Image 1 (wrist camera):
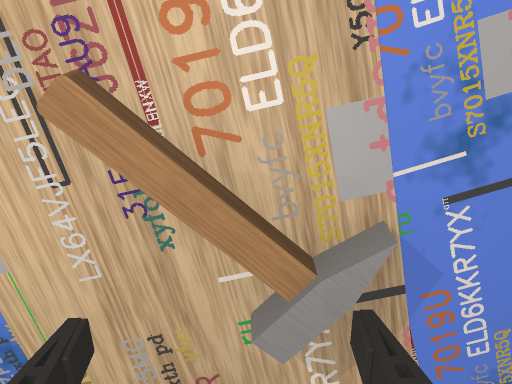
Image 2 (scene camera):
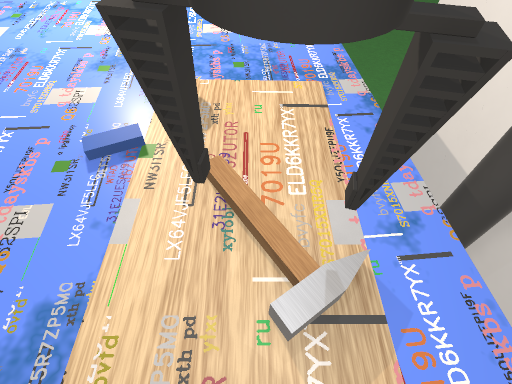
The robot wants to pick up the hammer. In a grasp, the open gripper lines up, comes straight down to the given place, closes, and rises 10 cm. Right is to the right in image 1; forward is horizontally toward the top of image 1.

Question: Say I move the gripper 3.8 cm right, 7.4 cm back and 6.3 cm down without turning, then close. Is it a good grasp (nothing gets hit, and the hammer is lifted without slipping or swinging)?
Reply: No.

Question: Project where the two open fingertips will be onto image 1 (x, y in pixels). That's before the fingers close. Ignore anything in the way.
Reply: [219, 359] and [382, 354]

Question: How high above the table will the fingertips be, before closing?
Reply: 1.4 cm
